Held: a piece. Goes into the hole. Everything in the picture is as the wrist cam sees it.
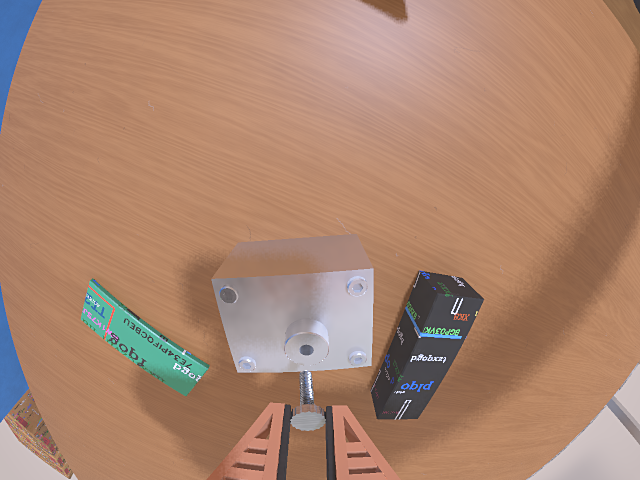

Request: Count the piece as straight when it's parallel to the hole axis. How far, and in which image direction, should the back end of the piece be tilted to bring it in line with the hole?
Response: 3° to the left
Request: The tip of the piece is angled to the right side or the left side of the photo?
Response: It is angled to the left side.
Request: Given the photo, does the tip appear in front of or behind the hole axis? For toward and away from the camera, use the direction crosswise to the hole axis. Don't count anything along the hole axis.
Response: behind
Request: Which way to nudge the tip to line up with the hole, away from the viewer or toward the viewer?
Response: toward
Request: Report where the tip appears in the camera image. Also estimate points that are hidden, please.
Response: [305, 374]
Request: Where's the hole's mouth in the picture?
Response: [306, 350]
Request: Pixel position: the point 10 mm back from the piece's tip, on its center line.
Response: [306, 398]
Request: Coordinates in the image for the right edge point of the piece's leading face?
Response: [312, 374]
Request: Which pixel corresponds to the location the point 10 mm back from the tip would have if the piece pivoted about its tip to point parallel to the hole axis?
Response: [305, 398]
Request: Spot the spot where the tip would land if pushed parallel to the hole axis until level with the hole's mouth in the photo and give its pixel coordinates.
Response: [306, 356]
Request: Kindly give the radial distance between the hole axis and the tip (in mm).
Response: 3
